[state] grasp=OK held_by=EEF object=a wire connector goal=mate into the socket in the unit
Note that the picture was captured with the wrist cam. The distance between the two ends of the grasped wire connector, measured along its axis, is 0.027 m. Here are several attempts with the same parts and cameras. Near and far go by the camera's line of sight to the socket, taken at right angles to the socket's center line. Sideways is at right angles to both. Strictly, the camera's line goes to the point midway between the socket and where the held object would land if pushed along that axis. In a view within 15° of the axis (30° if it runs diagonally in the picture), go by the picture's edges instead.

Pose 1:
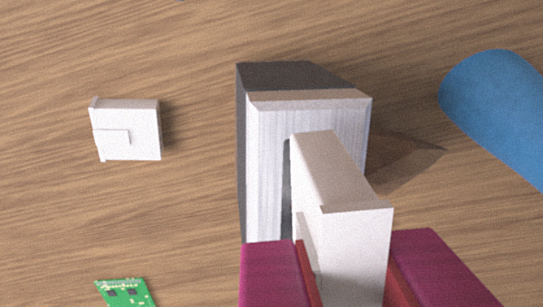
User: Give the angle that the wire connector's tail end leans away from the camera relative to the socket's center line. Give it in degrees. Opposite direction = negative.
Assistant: 7
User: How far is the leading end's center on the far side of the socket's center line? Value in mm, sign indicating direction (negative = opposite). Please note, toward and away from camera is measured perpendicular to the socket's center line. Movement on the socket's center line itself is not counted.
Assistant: -5
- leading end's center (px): [312, 189]
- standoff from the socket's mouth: 9 mm

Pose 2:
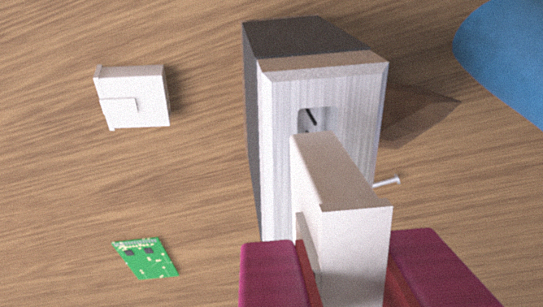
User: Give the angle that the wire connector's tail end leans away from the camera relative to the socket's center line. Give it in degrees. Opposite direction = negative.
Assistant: -1
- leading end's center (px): [312, 190]
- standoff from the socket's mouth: 12 mm

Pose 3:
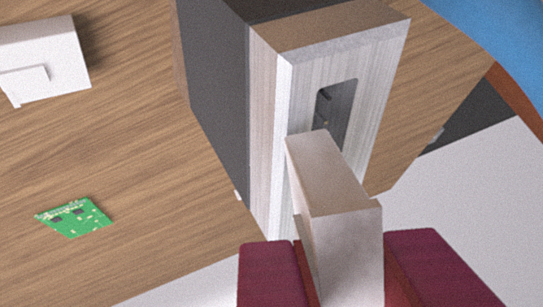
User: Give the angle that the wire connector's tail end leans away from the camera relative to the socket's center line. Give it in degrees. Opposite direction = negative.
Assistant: -25
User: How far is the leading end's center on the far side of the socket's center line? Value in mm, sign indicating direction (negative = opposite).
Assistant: 2
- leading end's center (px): [311, 189]
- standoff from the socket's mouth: 6 mm

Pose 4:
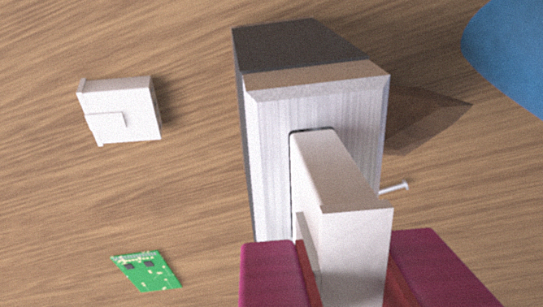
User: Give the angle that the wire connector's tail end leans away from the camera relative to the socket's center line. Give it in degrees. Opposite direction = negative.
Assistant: 0
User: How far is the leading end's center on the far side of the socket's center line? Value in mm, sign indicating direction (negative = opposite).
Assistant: 0
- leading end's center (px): [312, 189]
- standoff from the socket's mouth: 1 mm

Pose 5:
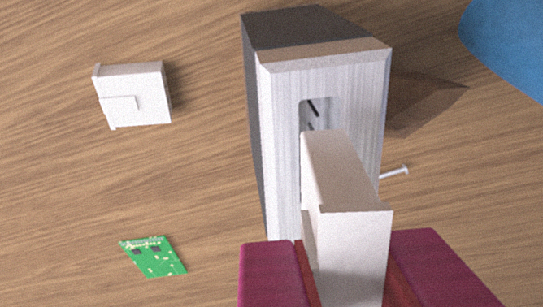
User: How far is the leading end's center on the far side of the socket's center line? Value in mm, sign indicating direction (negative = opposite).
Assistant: 1
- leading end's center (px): [322, 187]
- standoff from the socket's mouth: 10 mm

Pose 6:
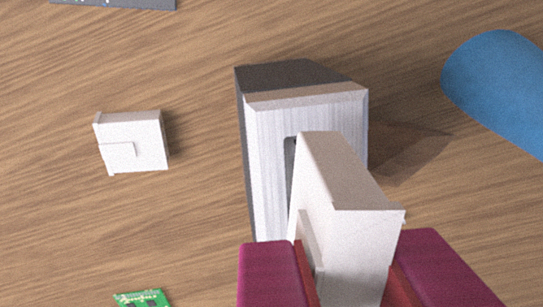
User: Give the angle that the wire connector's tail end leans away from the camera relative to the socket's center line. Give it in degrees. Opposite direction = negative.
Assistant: 8
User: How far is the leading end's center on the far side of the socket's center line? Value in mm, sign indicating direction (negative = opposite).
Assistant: -4
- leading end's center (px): [312, 189]
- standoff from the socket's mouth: 9 mm

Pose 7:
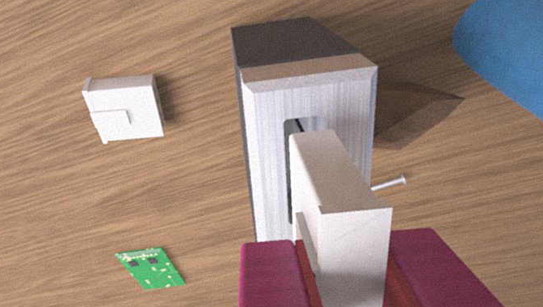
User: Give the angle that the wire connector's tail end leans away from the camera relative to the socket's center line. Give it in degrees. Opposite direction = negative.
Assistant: 0
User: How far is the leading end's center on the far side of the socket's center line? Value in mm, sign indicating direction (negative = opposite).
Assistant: 0
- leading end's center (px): [312, 189]
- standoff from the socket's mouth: 6 mm

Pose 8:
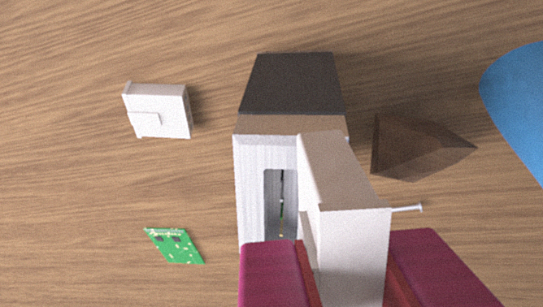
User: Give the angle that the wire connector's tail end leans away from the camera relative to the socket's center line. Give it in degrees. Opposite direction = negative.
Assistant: -3
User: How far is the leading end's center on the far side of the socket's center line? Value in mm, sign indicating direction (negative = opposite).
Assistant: -16
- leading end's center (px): [319, 189]
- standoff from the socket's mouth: 12 mm
